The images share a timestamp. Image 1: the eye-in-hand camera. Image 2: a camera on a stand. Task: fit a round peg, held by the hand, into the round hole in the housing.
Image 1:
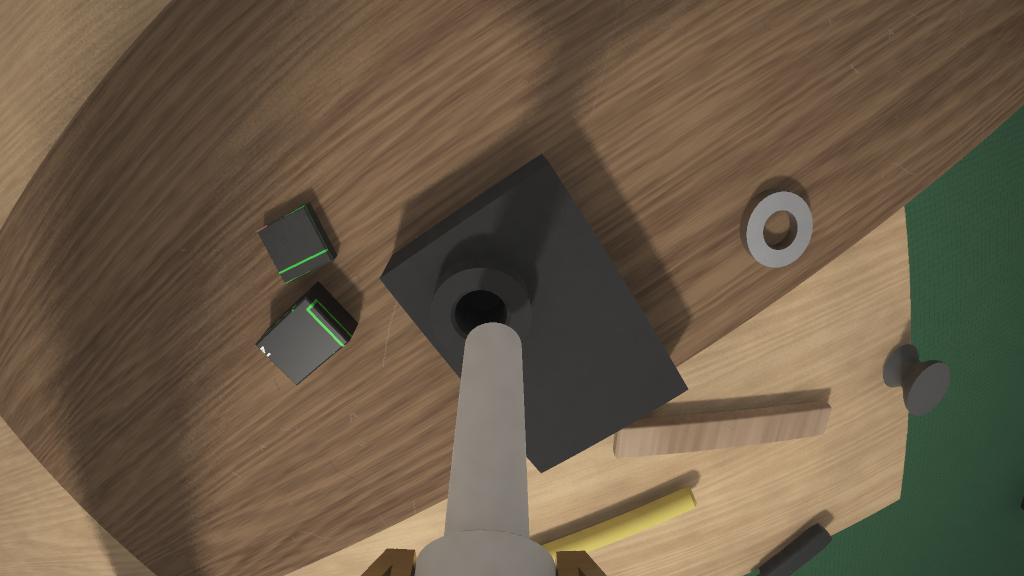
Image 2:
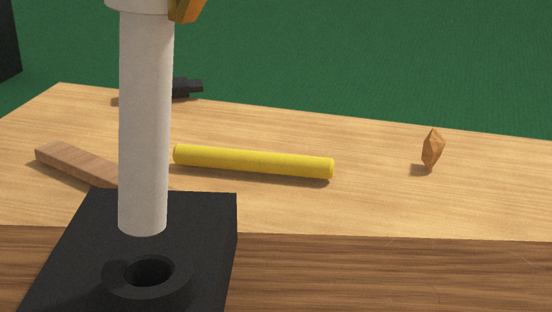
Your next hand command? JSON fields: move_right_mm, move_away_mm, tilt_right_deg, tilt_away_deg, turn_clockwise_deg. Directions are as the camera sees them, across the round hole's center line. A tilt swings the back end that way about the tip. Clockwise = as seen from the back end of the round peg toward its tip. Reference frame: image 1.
{"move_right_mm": -3.5, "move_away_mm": -2.2, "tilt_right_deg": 2, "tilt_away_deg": -6, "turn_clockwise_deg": 0}
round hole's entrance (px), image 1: (480, 316)
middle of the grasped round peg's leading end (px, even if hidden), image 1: (493, 344)
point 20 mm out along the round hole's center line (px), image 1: (480, 348)
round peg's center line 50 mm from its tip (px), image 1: (488, 485)
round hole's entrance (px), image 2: (147, 270)
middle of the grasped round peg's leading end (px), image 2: (142, 226)
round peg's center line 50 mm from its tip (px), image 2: (145, 74)
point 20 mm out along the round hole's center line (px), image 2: (142, 216)
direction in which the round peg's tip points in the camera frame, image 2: [-0.10, 0.91, 0.39]
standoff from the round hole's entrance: 14 mm
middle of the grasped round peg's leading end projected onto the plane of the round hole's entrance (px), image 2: (145, 262)
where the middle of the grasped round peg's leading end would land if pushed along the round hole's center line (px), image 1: (492, 323)
